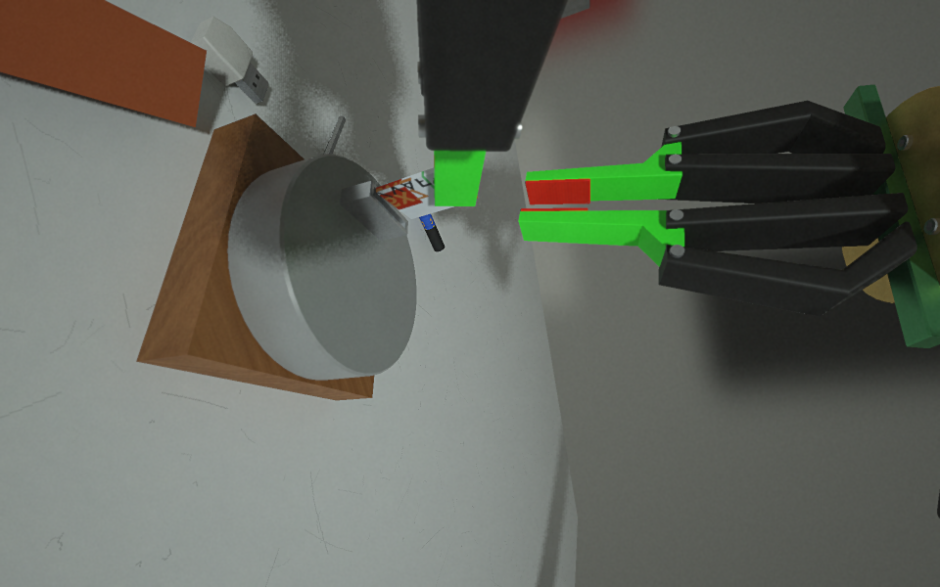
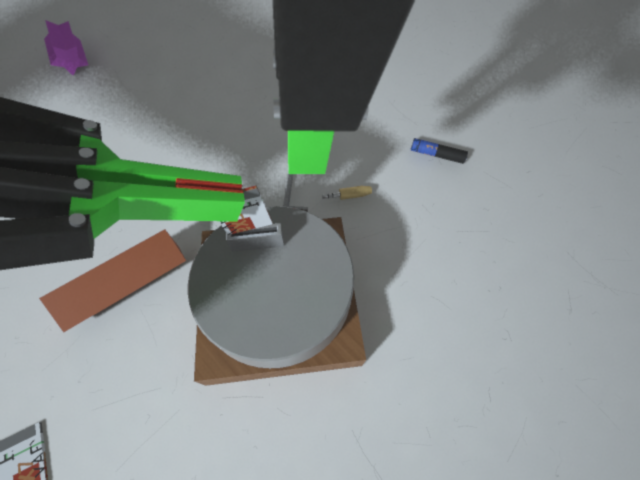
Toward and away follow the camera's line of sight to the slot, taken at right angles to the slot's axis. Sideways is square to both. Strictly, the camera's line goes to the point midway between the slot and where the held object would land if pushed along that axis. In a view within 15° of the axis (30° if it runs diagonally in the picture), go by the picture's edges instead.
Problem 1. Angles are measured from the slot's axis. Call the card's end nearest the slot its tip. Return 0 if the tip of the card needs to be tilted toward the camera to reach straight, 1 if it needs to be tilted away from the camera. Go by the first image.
0
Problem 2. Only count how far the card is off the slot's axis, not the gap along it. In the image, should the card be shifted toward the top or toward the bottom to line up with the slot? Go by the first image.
Toward the bottom
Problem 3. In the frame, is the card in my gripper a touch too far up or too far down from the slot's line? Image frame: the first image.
up
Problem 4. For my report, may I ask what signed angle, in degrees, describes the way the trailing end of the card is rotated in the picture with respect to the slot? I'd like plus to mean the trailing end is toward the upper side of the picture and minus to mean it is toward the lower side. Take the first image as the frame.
+3°
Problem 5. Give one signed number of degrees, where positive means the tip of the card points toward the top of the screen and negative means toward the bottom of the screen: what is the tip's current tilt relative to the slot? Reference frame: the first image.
-3
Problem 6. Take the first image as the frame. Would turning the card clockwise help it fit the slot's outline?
Yes.
